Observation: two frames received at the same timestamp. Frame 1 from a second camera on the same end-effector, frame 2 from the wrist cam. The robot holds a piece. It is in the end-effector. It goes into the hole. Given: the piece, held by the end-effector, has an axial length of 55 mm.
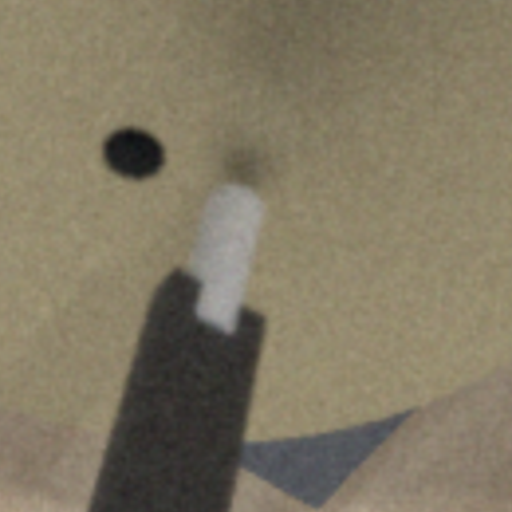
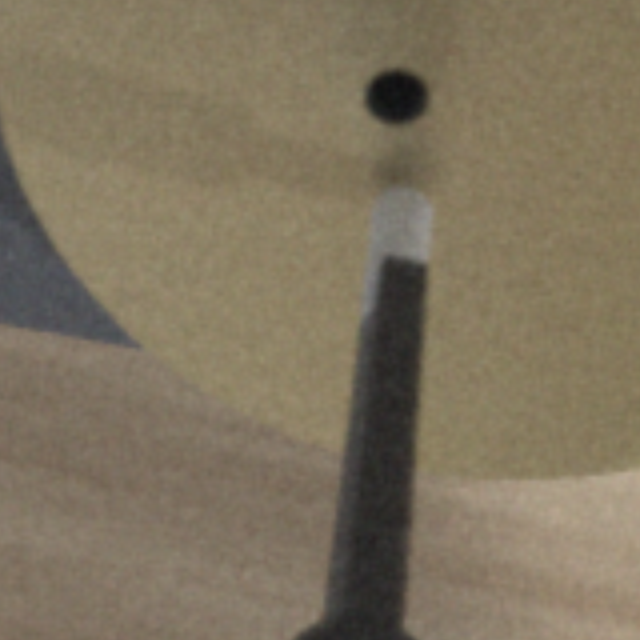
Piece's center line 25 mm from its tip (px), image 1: (164, 491)
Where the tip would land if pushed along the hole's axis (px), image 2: (402, 191)
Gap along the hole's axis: 2.2 mm

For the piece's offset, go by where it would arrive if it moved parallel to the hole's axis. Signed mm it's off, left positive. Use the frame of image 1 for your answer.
-7.2 mm
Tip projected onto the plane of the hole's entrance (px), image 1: (238, 186)
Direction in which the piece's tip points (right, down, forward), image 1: [0.12, -0.59, 0.80]
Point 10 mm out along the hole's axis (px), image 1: (103, 246)

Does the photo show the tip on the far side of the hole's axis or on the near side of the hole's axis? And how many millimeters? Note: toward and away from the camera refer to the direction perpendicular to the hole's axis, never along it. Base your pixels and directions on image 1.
Far side, 0.3 mm
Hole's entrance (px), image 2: (396, 97)
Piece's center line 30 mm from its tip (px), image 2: (369, 538)
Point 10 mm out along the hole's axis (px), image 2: (394, 184)
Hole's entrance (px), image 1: (133, 153)

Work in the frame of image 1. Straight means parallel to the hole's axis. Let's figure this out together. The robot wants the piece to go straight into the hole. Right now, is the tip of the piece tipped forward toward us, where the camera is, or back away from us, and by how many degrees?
Forward toward us, 2.8 degrees.

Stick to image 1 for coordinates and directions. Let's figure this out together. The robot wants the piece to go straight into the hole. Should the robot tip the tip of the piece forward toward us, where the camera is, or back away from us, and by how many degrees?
Back away from us, 2.8 degrees.
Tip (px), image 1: (234, 206)
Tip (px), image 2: (402, 210)
